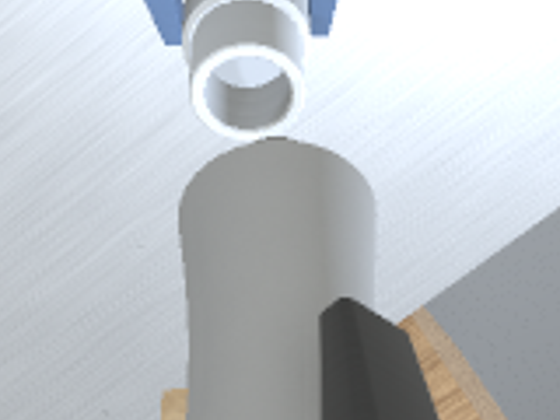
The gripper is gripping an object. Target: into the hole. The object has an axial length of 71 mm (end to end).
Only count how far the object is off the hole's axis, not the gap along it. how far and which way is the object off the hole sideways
4.0 mm right

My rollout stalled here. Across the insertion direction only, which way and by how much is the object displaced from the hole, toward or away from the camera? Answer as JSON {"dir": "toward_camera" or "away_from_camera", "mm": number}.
{"dir": "away_from_camera", "mm": 3.2}
